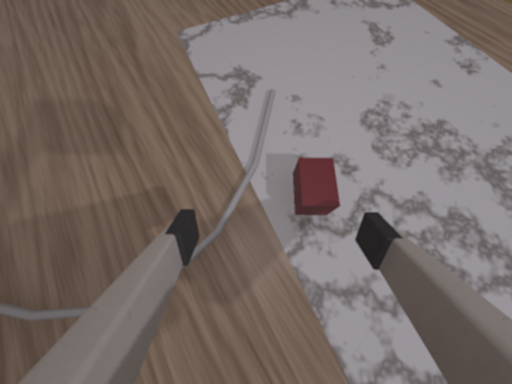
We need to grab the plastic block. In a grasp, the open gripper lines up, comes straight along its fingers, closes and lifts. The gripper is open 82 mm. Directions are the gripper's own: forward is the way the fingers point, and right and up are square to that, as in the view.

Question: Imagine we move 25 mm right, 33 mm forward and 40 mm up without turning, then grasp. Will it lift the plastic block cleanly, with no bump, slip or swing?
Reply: No.

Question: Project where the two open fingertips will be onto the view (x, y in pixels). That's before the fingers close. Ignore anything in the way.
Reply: (249, 131) and (397, 132)

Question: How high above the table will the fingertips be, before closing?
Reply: 40 mm

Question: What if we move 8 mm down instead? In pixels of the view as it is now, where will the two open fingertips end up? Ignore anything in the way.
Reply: (200, 235) and (354, 238)

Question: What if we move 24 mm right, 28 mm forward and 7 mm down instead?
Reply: (248, 205) and (372, 207)
